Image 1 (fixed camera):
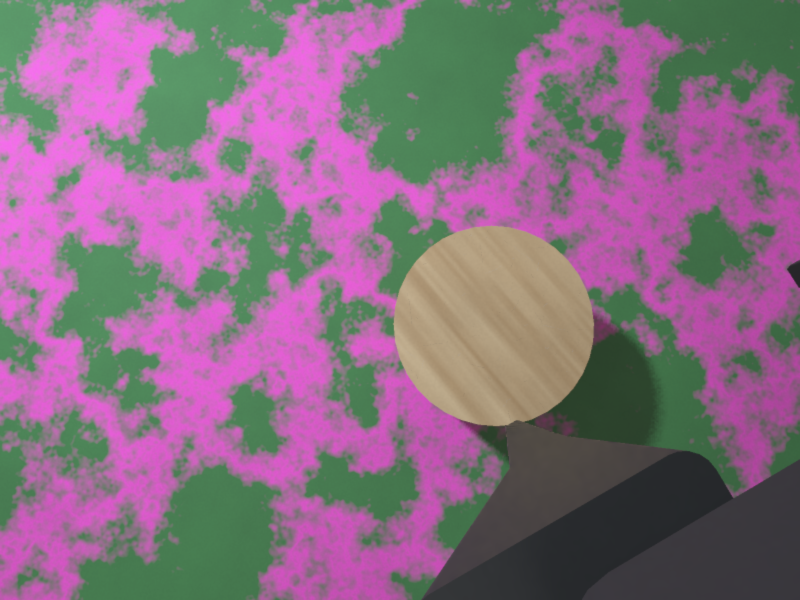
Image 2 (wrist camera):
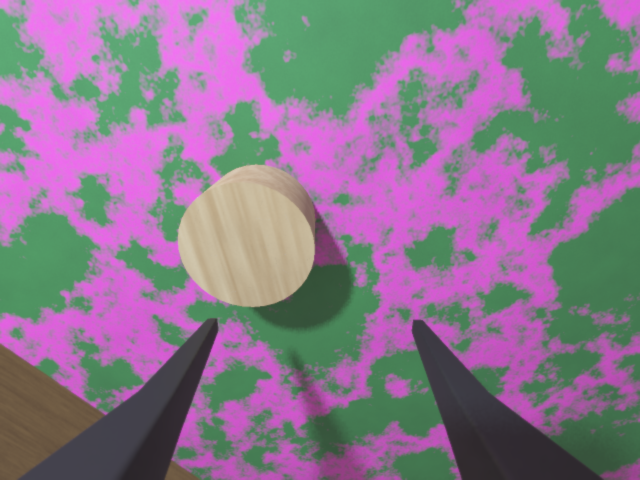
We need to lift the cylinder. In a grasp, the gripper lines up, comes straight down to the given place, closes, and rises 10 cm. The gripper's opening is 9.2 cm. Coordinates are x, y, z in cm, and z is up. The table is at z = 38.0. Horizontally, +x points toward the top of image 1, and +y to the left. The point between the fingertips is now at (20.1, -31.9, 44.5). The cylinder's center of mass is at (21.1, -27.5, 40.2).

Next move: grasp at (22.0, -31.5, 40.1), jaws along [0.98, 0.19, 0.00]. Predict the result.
The fingers miss it, and close on air.
